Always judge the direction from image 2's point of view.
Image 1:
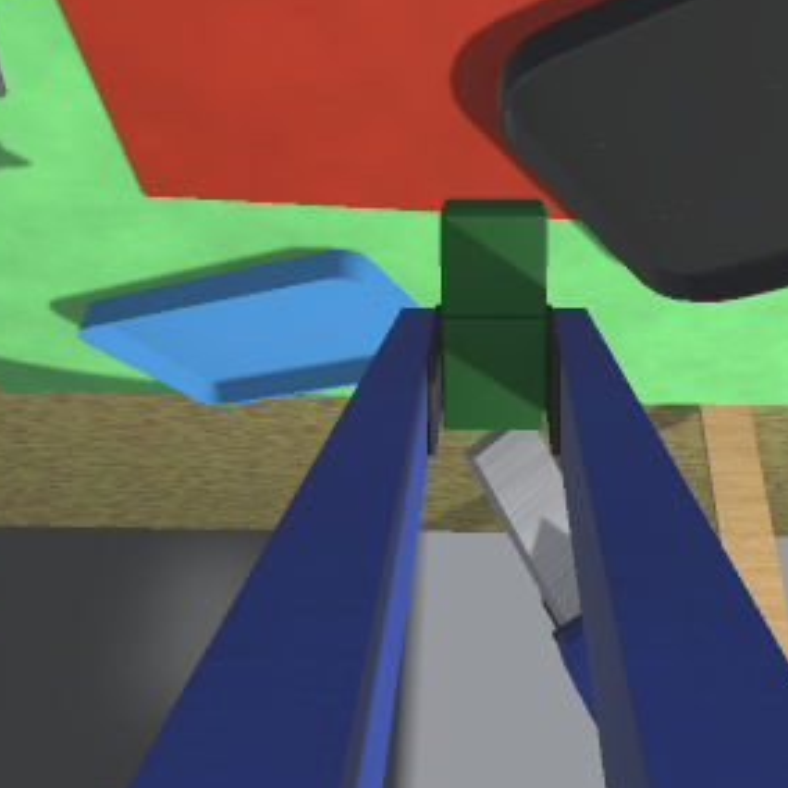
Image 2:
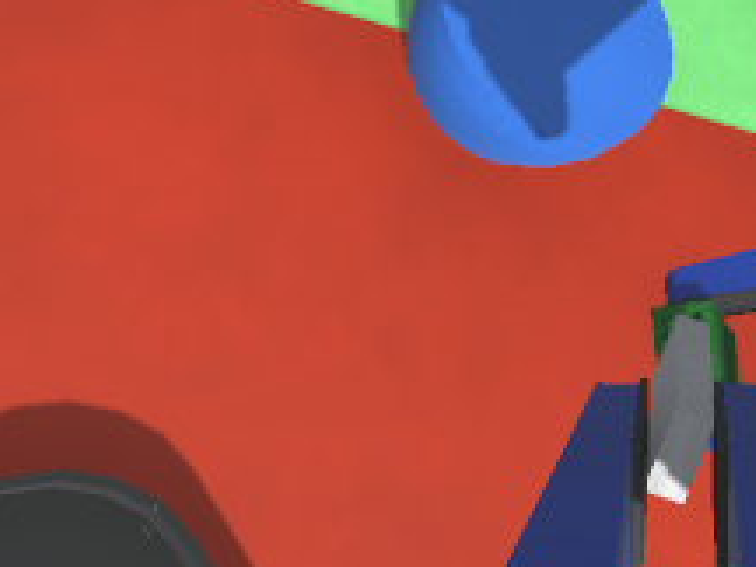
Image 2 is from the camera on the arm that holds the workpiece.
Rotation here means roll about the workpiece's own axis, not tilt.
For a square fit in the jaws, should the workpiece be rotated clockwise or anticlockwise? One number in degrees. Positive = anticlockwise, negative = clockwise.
20
